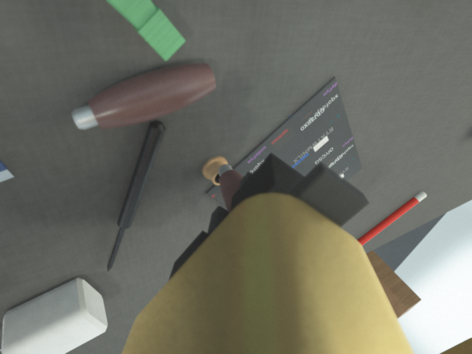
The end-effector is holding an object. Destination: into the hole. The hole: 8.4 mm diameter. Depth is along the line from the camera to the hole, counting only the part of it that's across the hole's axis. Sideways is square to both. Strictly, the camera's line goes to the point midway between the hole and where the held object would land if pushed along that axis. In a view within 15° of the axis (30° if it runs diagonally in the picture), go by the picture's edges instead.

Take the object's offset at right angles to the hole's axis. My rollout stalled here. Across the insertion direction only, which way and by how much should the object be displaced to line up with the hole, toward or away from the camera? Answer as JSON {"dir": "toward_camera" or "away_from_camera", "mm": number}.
{"dir": "away_from_camera", "mm": 6.0}
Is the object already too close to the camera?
Yes
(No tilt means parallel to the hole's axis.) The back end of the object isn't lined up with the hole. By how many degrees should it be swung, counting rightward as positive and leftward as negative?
+6°
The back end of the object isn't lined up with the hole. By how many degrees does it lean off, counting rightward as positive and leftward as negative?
-6°
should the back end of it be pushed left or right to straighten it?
right
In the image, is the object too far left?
No
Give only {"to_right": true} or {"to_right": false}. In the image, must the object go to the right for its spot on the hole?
{"to_right": false}
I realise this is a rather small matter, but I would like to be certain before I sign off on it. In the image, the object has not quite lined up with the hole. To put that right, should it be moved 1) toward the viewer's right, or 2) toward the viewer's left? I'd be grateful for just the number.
2
